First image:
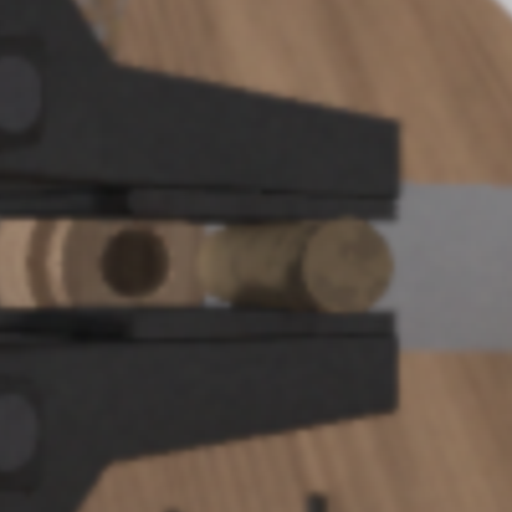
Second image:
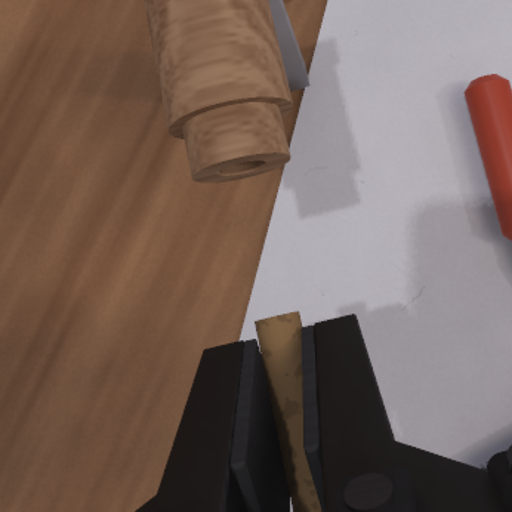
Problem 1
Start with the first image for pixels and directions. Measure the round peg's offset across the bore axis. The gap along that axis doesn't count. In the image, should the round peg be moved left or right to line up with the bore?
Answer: Left
